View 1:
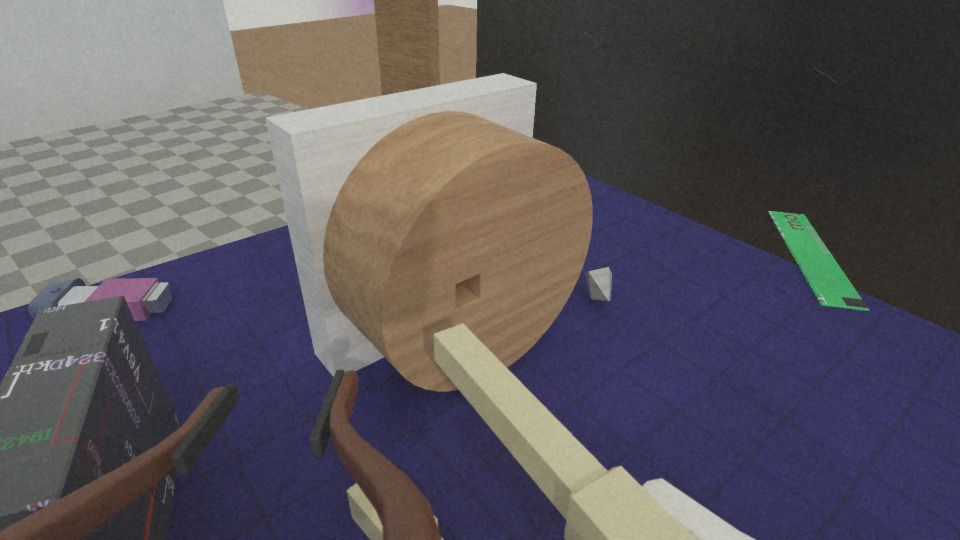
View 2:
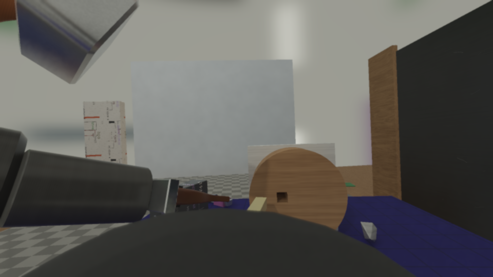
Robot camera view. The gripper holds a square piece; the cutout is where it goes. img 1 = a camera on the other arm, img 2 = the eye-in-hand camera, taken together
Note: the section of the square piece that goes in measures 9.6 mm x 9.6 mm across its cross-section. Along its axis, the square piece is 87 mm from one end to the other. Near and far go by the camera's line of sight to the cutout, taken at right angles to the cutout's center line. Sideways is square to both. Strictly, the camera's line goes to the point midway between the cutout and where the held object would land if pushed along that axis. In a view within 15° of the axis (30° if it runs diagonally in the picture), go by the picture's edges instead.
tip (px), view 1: (448, 341)
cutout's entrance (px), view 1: (468, 291)
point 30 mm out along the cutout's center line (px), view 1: (531, 339)
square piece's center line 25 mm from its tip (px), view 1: (495, 394)
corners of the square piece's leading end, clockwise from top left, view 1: (433, 333), (462, 322), (462, 348), (434, 359)
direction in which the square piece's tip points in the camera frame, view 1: [-0.53, -0.44, 0.72]
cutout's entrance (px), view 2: (282, 197)
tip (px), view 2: (261, 202)
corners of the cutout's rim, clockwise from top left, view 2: (276, 192), (287, 192), (287, 202), (277, 202)
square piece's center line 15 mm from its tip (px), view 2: (258, 207)
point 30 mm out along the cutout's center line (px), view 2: (285, 207)
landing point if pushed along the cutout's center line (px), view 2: (261, 197)
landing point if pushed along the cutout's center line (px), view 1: (417, 314)
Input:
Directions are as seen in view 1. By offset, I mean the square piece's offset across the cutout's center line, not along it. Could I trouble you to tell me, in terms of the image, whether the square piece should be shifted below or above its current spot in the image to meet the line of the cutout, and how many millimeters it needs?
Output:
Above, 16 mm
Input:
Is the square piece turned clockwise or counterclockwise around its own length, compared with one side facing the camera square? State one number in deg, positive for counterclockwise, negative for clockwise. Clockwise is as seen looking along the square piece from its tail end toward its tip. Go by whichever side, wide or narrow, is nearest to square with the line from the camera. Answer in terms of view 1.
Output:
-31
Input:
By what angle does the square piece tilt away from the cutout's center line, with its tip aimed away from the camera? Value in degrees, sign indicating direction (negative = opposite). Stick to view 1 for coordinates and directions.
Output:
6
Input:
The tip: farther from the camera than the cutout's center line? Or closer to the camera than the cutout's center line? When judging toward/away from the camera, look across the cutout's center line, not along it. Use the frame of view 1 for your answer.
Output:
closer
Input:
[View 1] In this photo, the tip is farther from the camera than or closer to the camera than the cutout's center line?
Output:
closer
